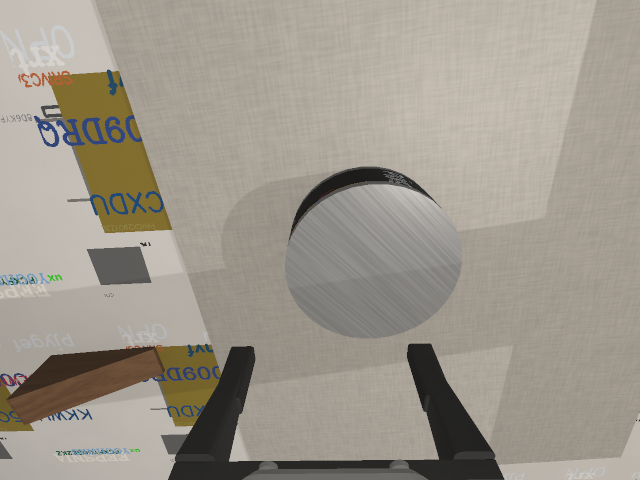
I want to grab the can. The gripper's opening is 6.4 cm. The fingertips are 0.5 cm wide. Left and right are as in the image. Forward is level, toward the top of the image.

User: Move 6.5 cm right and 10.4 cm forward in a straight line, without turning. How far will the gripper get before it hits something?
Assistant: All the way
